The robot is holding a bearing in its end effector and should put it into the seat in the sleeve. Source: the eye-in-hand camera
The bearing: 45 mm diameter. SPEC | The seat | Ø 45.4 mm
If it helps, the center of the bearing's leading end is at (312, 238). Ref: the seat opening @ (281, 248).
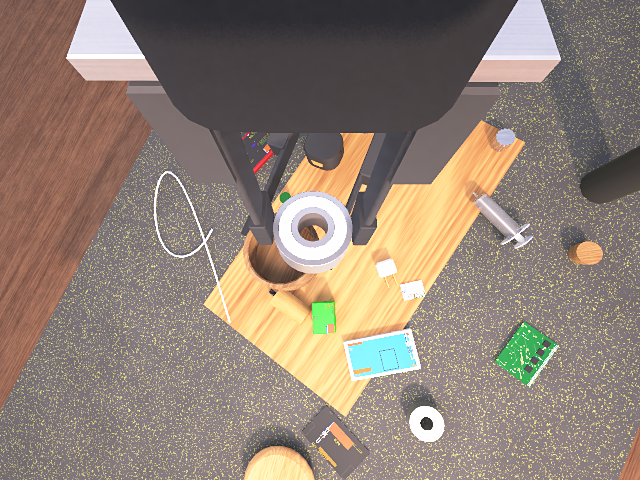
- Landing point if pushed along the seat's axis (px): (314, 242)
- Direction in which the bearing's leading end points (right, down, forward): [0.00, 0.31, 0.95]
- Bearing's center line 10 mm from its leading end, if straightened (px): (311, 233)
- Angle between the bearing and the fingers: 0°

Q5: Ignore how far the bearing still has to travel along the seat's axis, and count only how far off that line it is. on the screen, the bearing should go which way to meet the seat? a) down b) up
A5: a
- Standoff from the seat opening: 11.4 mm
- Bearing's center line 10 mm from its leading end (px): (312, 232)
